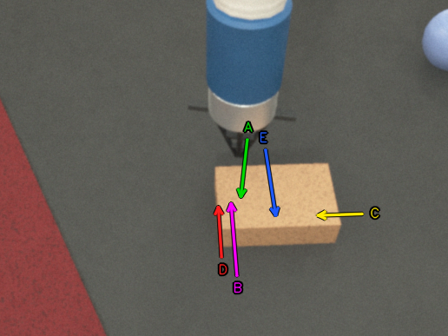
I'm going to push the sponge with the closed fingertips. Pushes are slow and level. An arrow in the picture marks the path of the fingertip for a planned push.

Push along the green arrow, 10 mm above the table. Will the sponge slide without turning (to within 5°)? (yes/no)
no
